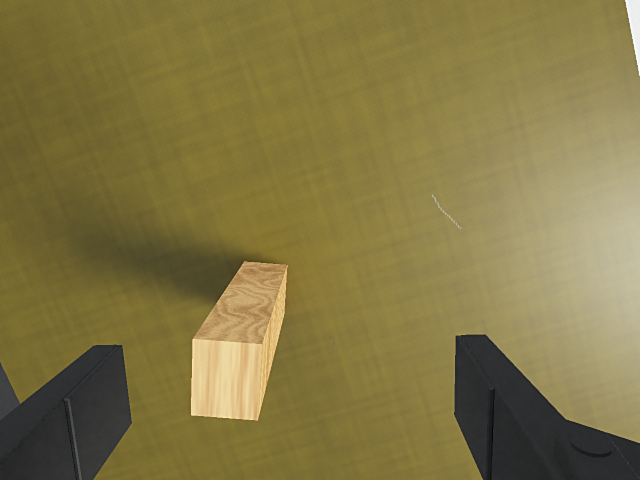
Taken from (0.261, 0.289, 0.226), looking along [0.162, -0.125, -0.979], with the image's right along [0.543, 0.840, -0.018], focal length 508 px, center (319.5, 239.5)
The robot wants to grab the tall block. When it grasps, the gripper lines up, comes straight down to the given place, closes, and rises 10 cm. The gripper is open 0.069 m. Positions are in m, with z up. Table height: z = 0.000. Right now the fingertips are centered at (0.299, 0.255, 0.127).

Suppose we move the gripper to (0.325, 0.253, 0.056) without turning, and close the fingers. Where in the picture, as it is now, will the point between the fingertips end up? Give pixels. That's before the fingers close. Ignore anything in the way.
(340, 342)

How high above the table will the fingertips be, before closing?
0.056 m

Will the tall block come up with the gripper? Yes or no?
No

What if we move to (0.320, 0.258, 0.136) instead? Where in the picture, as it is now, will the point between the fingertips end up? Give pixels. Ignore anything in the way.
(357, 472)

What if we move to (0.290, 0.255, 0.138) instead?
(259, 369)

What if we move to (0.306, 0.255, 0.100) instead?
(310, 349)
